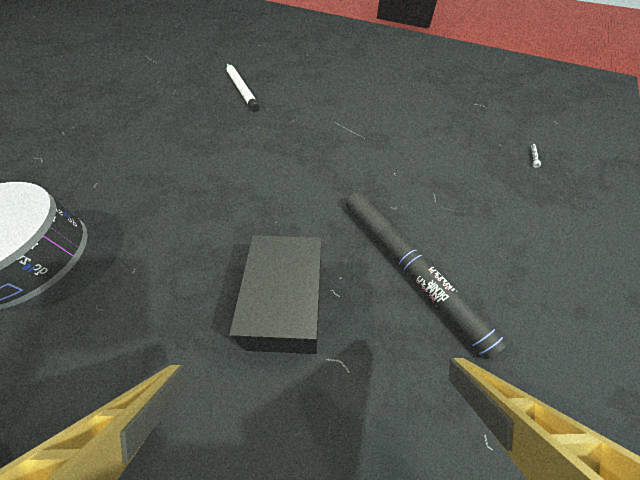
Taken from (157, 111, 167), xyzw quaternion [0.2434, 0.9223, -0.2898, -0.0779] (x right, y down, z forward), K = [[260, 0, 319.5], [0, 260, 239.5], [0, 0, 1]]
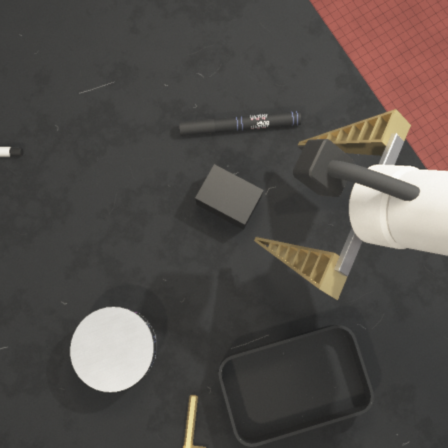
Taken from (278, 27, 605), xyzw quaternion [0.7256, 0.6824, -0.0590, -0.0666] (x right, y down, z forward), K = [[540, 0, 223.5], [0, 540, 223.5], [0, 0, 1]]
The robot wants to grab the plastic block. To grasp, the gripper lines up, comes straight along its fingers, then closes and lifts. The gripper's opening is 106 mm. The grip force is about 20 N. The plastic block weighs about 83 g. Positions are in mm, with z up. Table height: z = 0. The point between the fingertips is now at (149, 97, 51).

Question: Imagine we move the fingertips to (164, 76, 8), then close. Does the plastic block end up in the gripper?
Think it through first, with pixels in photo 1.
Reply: Open fingertips: (182, 365) and (370, 360)
Their height above the table: 8 mm
Way in: clear.
Between the pads: nothing. They close 3 mm to the side of it.
Answer: No

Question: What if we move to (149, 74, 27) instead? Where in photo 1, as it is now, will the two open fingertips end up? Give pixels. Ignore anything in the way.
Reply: (194, 340) and (398, 335)

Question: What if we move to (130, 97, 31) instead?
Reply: (244, 359) and (460, 354)

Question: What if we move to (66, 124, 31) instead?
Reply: (382, 342) and (590, 337)

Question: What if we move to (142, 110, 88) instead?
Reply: (164, 390) and (556, 379)

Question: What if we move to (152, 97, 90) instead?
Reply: (115, 360) and (499, 350)

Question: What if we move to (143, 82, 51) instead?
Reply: (191, 333) and (433, 328)

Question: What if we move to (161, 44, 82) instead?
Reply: (89, 249) and (361, 244)
